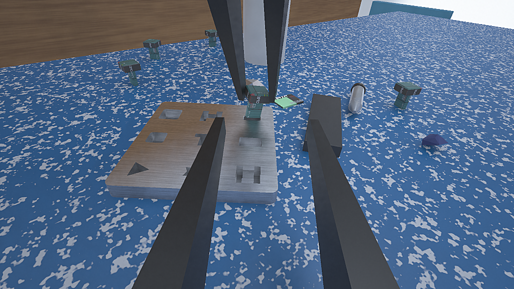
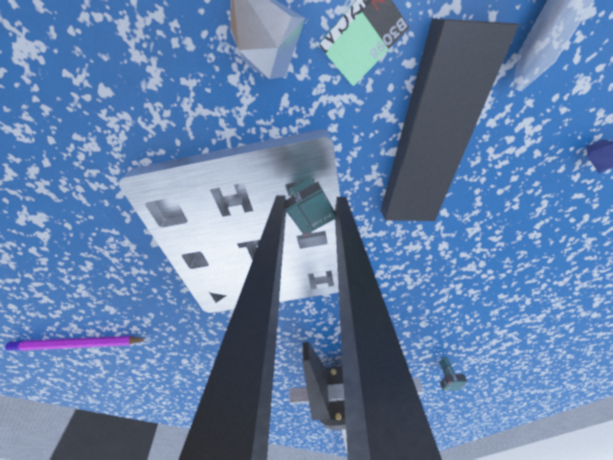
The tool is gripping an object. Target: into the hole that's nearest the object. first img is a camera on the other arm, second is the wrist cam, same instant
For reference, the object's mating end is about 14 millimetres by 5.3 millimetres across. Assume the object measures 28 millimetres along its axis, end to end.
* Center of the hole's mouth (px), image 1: (252, 118)
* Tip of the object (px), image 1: (252, 116)
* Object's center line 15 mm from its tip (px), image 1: (255, 102)
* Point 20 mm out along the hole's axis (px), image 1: (252, 99)
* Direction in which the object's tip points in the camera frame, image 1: [-0.20, 0.78, 0.59]
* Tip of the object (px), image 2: (301, 186)
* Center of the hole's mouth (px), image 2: (300, 187)
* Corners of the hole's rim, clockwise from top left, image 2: (285, 184), (313, 179), (315, 190), (288, 195)
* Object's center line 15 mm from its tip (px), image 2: (306, 200)
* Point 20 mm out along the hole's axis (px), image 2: (302, 207)
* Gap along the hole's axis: 1.3 mm
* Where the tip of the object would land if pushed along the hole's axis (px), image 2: (301, 185)
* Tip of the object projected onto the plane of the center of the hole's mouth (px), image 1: (252, 117)
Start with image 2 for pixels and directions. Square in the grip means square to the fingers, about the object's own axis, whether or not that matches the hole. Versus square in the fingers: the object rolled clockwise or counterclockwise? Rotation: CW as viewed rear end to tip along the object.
Counterclockwise
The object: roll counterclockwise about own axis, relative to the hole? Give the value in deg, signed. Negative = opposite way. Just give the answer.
+17
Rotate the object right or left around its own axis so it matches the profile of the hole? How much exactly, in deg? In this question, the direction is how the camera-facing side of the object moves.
17° right
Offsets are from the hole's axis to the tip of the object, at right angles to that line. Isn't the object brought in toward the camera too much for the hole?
Yes
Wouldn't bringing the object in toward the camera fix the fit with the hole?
No
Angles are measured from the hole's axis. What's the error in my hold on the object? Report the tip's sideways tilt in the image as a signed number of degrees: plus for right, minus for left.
-9°
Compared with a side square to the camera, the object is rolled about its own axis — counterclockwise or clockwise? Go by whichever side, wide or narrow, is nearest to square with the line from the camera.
Counterclockwise
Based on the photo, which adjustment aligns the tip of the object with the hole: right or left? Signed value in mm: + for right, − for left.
-0.4
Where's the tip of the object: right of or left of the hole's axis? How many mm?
0.4 mm right
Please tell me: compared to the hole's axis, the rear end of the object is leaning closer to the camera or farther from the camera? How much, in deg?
1° closer
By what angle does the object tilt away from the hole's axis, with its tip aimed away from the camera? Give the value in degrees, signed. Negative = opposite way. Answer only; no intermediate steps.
+1
